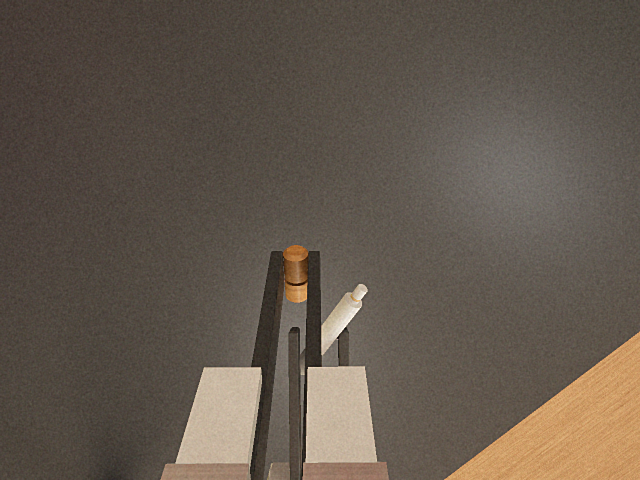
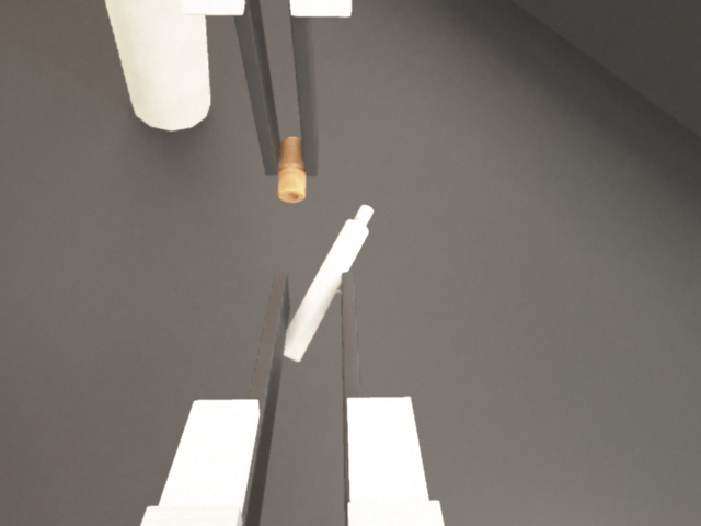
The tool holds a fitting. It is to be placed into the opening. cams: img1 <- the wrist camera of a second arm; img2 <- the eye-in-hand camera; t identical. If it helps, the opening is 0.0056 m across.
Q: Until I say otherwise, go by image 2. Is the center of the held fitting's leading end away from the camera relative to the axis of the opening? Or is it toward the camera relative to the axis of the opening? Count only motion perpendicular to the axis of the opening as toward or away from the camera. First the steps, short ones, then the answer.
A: Image 2: leading end at x=367, y=208, opening at x=291, y=196
Image 1: leading end at x=362, y=287, opening at x=297, y=294
Let g be the gap along the axis, d the offset away from image 2's camera, and s the offset to the right in image 2
s ≈ 28.7 mm
In image 2 it looks 3.0 mm out along the axis: 0.88 g + 0.48 d - 0.04 s = 3.0
In image 1 it looks -1.7 mm out along the axis: 0.73 g - 0.68 d + 0.03 s = -1.7
Solving: g = 1.7 mm, d = 5.6 mm
=> away

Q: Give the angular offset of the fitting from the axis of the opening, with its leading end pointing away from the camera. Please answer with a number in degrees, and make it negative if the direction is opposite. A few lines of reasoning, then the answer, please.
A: If it were straight, the fitting would be seen about 63° from end-on
It's seen about 65° from end-on
Its rear end leans 65 - 63 = 2° away from the camera, so its leading end points toward the camera
=> -2

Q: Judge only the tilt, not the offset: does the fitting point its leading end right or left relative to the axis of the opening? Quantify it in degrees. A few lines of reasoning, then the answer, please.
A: Leading end at x=367, y=208
50 mm back along its center line: x=305, y=322
If it were straight, that would be at x=369, y=337
The difference has a component of 64.4 px left
At about 2.86 px/mm, that's 64.4 / 2.86 = 22.5 mm
Its rear end leans asin(22.5 / 50) = 27° that way, so its leading end points right
=> right, 27 degrees

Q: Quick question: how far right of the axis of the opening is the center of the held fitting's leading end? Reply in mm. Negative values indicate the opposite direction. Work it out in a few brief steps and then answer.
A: Leading end at x=367, y=208, opening at x=291, y=196
Gap along the axis ≈ 1.8 mm
Pushed straight in, it lands at x=367, y=204
Its miss has a component of 75.8 px right
Scale that way ≈ 2.64 px/mm
Offset = 75.8 / 2.64 = 28.7 mm
=> +28.7
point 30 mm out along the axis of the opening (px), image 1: x=299, y=342
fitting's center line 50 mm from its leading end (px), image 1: x=312, y=353
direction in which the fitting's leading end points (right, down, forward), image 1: [0.45, -0.71, -0.54]
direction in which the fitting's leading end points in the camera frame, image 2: [0.45, -0.84, 0.31]
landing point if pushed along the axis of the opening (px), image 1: x=363, y=284
